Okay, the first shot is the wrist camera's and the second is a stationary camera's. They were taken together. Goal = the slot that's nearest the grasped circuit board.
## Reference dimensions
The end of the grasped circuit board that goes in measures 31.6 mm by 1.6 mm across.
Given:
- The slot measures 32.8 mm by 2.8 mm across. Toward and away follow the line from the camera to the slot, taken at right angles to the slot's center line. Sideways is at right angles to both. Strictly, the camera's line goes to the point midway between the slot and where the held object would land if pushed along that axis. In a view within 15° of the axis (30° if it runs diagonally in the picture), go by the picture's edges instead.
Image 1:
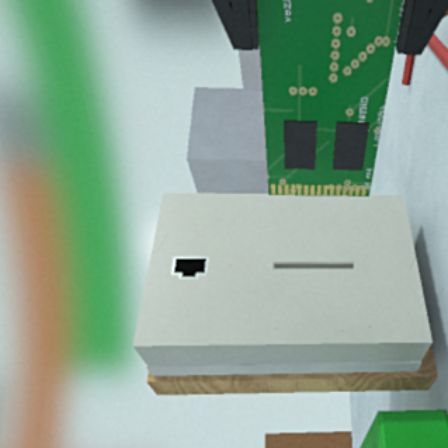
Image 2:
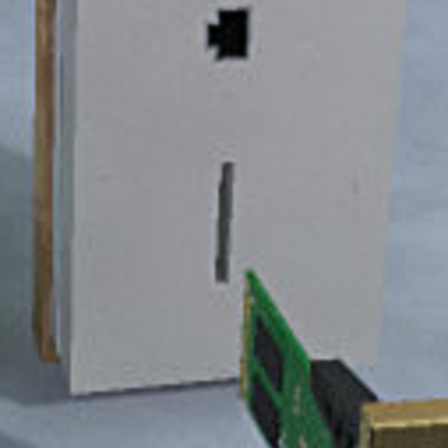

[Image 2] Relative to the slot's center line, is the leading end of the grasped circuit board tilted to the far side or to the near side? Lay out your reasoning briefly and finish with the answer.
If it were straight, the grasped circuit board would be seen about 38° from end-on
It's seen about 40° from end-on
Its back end leans 40 - 38 = 2° to the far side, so its leading end points to the near side
Answer: Near side

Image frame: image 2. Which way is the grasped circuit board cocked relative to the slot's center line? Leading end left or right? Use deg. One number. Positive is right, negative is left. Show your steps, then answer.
Leading end at x=245, y=332
30 mm back along its center line: x=296, y=418
If it were straight, that would be at x=284, y=419
The difference has a component of 11.8 px right
At about 4.99 px/mm, that's 11.8 / 4.99 = 2.4 mm
Its back end leans asin(2.4 / 30) = 5° that way, so its leading end points left
Answer: -5

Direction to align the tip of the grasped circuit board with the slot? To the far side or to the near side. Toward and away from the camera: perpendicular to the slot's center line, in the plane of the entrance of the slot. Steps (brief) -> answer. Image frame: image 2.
Image 2: leading end at x=245, y=332, slot at x=223, y=225
Image 1: leading end at x=319, y=194, slot at x=314, y=265
Let g be the gap along the axis, d the offset away from image 2's camera, and s the offset to the right in image 2
s ≈ -5.8 mm
In image 2 it looks 22.1 mm out along the axis: 0.57 g + 0.82 d + 0.01 s = 22.1
In image 1 it looks 0.2 mm across the axis (right is positive): 0.88 d - 0.48 s = 0.2
Solving: g = 43.1 mm, d = -2.9 mm
Answer: Far side

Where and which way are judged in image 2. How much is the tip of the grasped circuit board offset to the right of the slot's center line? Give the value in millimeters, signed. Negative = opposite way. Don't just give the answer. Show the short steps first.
Leading end at x=245, y=332, slot at x=223, y=225
Gap along the axis ≈ 43.3 mm
Pushed straight in, it lands at x=197, y=226
Its miss has a component of 24.3 px left
Scale that way ≈ 4.21 px/mm
Offset = 24.3 / 4.21 = 5.8 mm
Answer: -5.8
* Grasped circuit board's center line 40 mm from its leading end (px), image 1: x=327, y=51
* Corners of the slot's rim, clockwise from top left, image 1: x=274, y=262, x=353, y=262, x=354, y=268, x=274, y=268
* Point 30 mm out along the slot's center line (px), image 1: x=317, y=211
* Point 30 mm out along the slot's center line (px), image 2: x=257, y=296
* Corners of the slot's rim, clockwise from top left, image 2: x=220, y=165, x=232, y=164, x=226, y=284, x=215, y=285
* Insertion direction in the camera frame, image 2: [-0.19, -0.32, 0.93]
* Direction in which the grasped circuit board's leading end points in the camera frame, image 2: [-0.27, -0.32, 0.91]
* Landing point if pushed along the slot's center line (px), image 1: x=314, y=278
